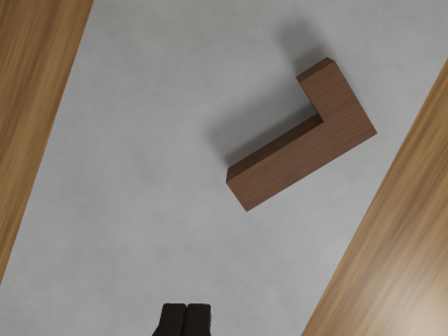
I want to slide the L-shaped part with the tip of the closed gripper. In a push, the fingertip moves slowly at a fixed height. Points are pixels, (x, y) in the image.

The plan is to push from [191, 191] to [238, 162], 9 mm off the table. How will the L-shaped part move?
It slides along with almost no turn.
